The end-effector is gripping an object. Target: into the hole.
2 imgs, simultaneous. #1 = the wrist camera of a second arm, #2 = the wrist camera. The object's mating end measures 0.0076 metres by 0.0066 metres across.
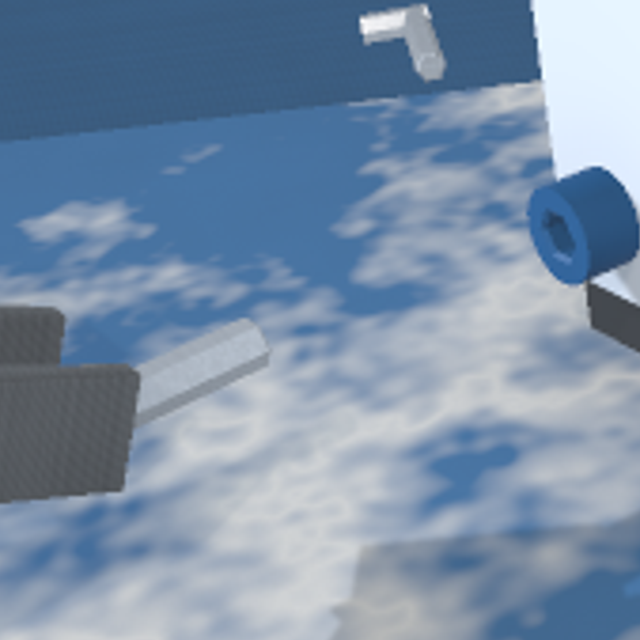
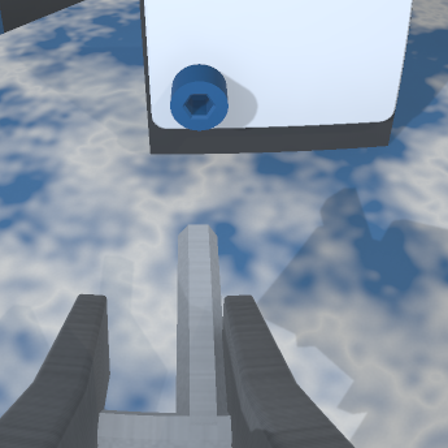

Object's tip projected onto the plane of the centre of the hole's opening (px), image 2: [198, 96]
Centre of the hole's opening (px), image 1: [557, 236]
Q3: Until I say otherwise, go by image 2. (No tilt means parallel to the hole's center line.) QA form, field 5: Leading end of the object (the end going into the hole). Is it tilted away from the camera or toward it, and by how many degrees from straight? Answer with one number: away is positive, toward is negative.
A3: -2°
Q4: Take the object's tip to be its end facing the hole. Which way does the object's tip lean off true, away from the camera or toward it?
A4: Toward
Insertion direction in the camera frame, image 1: [0.80, -0.39, 0.45]
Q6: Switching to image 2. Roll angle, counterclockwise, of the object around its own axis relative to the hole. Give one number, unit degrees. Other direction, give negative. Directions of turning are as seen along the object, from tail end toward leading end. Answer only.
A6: -3
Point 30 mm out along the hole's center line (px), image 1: [394, 305]
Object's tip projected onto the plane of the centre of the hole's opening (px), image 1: [554, 218]
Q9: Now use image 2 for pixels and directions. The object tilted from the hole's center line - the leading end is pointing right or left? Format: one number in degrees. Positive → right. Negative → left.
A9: -2
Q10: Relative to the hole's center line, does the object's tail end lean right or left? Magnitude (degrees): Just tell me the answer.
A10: 2° right
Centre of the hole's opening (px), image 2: [199, 106]
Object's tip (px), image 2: [197, 234]
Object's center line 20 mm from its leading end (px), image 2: [199, 319]
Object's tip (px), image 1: [258, 340]
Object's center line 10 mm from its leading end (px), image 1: [196, 369]
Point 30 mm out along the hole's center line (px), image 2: [198, 175]
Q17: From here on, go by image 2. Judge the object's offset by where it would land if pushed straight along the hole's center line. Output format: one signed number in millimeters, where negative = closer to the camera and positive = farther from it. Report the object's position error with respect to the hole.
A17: -3
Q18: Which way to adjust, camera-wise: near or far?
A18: Far.
